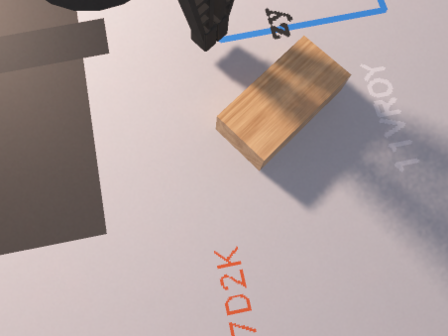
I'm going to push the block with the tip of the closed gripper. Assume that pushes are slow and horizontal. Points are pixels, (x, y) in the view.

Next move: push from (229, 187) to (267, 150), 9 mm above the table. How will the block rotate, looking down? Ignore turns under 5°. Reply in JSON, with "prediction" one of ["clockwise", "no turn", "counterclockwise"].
{"prediction": "counterclockwise"}
